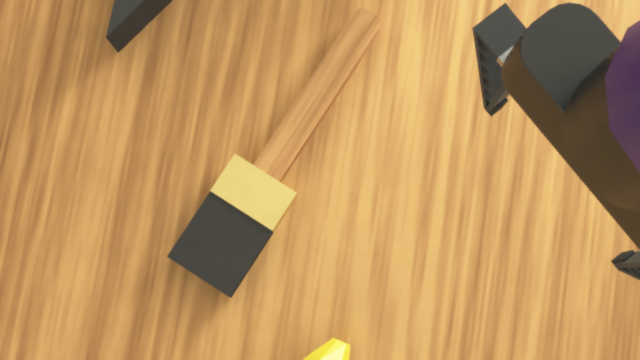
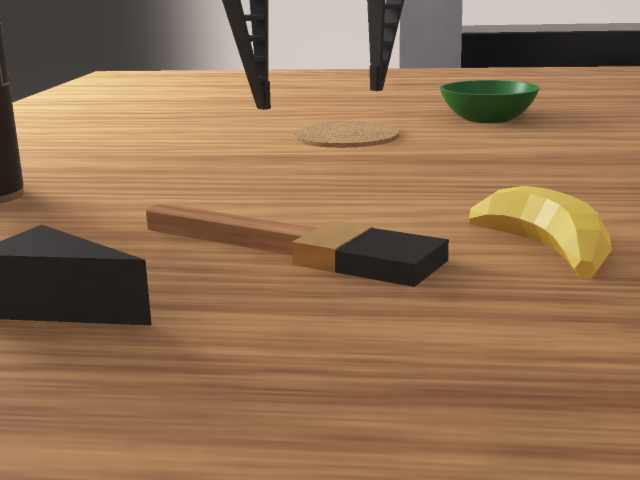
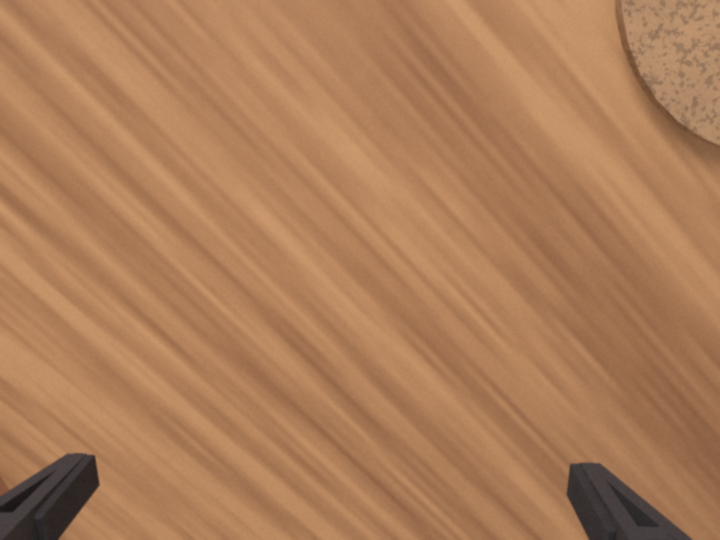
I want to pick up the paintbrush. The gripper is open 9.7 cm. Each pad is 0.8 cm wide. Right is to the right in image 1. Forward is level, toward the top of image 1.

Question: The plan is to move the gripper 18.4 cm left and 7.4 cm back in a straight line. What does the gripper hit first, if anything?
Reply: Nothing
